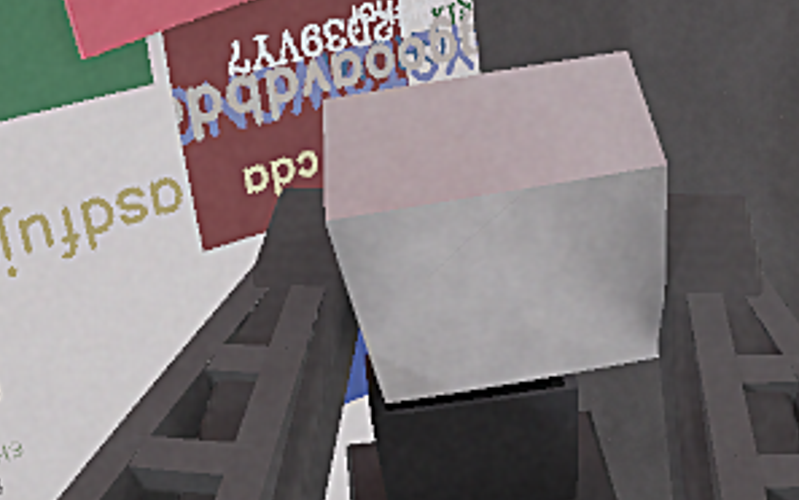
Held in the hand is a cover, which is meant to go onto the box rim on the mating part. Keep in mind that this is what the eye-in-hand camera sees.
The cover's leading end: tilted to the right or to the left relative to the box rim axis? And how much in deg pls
Right, 4 deg
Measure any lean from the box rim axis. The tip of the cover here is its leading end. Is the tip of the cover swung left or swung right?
It's swung right.
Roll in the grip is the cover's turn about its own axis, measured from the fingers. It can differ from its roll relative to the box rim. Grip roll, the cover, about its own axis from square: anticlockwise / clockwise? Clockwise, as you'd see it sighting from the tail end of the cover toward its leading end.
Anticlockwise
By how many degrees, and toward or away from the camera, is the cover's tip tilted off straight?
8 degrees, away from the camera.
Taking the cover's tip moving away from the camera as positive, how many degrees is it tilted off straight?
8°
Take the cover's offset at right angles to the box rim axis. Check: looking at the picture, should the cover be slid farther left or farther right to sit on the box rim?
Farther left
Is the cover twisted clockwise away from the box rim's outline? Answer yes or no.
Yes
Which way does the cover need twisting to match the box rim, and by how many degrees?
Counterclockwise, 2°
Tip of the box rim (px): (468, 371)
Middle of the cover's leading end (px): (514, 323)
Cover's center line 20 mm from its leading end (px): (489, 158)
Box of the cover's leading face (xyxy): [377, 247, 663, 405]
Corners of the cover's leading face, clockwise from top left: (377, 289), (631, 247), (663, 358), (386, 405)
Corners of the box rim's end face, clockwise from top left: (363, 354), (561, 327), (579, 387), (370, 417)
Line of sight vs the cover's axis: 37 deg
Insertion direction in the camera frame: [0.00, 0.82, 0.57]
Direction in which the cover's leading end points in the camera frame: [0.06, 0.73, 0.68]
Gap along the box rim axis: 6 mm
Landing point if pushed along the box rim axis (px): (516, 372)
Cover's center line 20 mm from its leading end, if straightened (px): (506, 132)
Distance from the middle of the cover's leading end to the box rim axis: 4 mm
